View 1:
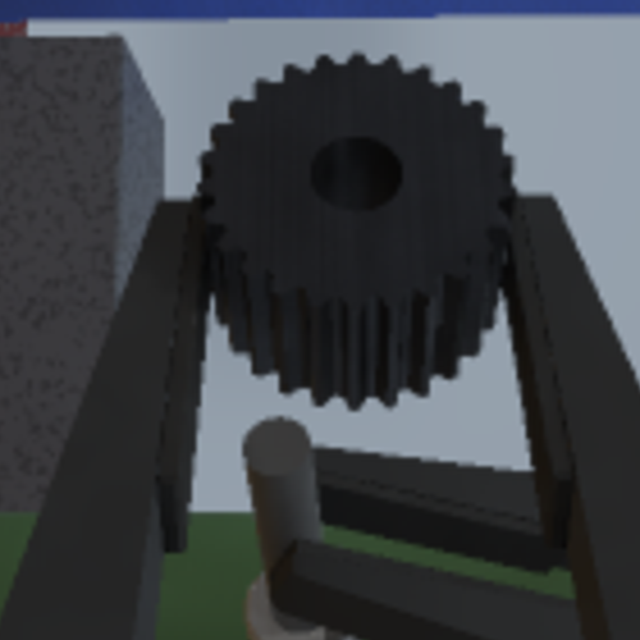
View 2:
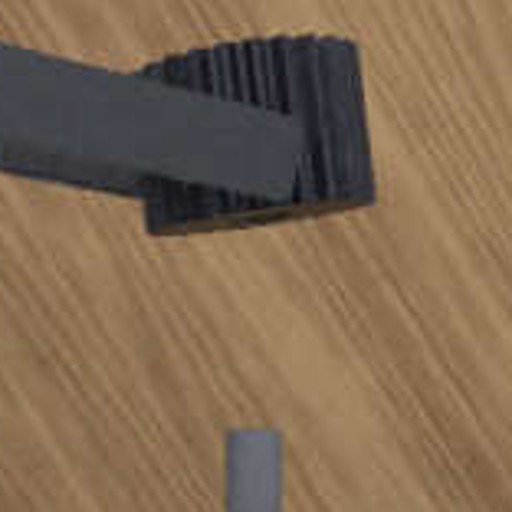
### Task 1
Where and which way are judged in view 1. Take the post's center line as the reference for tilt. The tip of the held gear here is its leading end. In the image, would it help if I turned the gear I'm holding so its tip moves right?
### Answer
Yes

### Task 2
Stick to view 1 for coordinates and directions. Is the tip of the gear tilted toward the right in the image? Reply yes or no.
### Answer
no

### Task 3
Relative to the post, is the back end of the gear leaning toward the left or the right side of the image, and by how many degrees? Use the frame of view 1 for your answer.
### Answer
Toward the right side, 2 degrees

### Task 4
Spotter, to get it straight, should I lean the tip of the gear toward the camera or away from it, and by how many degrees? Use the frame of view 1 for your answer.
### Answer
Toward the camera, 8°

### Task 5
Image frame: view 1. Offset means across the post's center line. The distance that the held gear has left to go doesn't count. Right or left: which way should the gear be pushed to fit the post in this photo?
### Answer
It should be pushed to the left.
